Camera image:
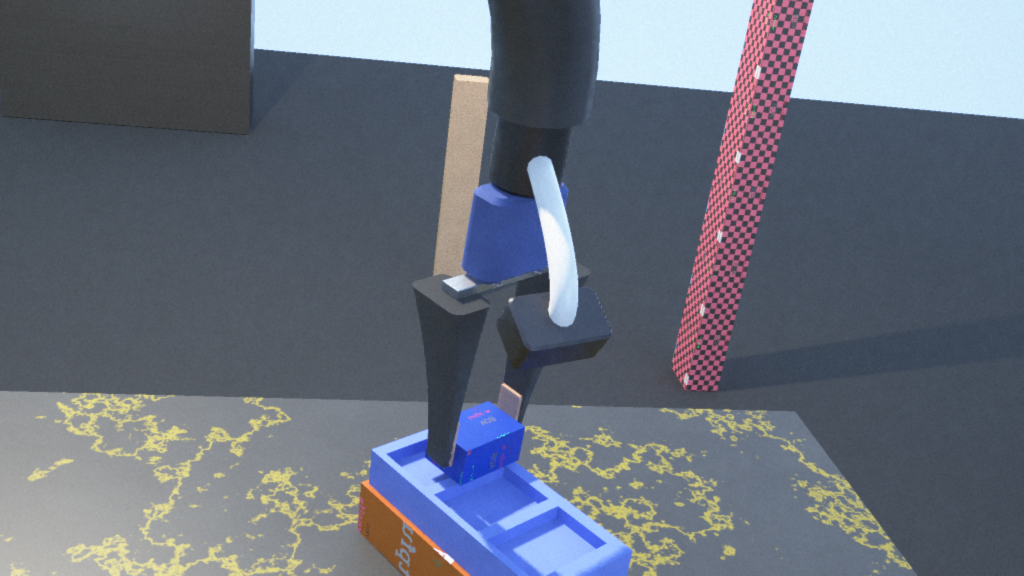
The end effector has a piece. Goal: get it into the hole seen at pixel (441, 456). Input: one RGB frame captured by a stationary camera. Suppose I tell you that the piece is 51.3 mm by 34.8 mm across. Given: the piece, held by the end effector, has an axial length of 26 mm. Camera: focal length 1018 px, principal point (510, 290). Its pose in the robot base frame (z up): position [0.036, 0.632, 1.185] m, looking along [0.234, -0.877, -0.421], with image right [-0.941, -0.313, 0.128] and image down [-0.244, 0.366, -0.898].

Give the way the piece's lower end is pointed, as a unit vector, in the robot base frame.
[0.04, 0.00, -1.00]
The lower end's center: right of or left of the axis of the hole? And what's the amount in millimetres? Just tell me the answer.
right, 19.9 mm
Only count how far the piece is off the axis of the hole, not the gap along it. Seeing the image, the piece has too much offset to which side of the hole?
The right
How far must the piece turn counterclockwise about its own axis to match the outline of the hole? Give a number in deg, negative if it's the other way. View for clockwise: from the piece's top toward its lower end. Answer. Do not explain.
-3
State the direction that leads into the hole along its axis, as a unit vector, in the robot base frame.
[0.00, 0.00, -1.00]
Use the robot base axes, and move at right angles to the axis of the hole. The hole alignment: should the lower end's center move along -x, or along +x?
+x
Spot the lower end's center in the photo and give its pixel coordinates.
(472, 458)
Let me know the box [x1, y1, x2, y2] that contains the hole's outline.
[385, 428, 496, 487]
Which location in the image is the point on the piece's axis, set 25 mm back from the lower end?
(477, 426)
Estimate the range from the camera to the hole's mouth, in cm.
66.8 cm
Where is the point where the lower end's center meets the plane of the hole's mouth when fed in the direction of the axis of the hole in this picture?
(471, 460)
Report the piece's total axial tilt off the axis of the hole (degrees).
2°
